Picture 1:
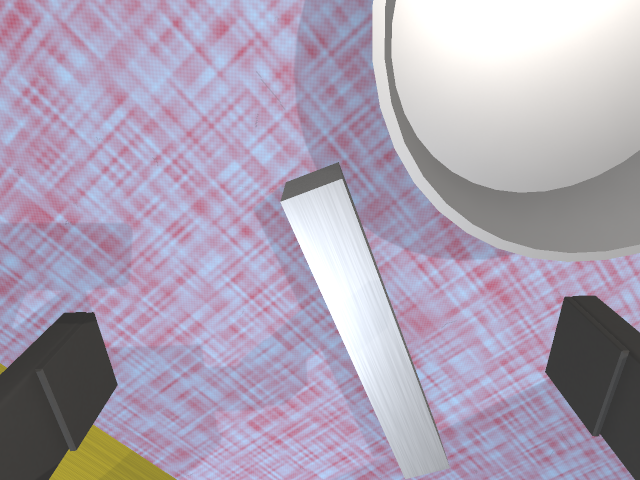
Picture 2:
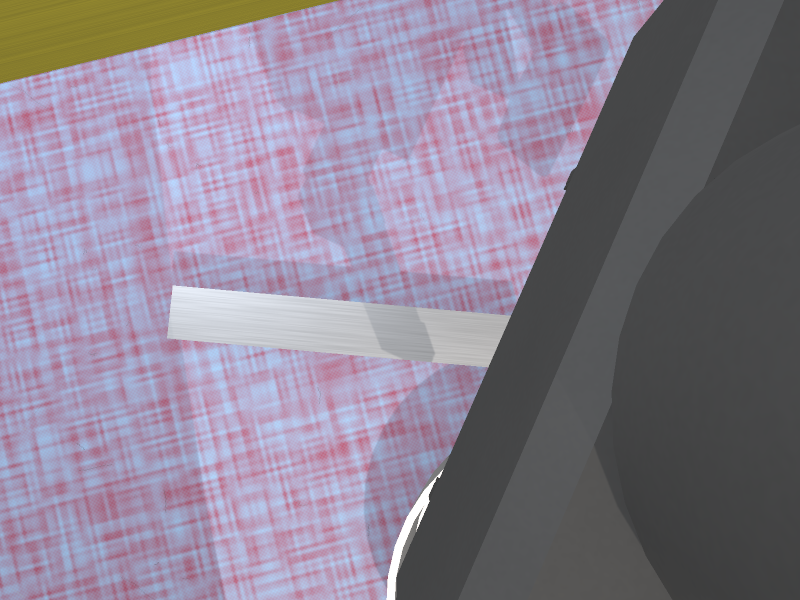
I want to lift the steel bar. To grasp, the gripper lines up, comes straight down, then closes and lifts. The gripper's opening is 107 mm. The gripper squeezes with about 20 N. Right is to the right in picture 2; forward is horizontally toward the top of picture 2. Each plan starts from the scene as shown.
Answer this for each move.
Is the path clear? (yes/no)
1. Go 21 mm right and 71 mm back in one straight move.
yes
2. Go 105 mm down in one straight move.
no
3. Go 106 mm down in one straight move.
no
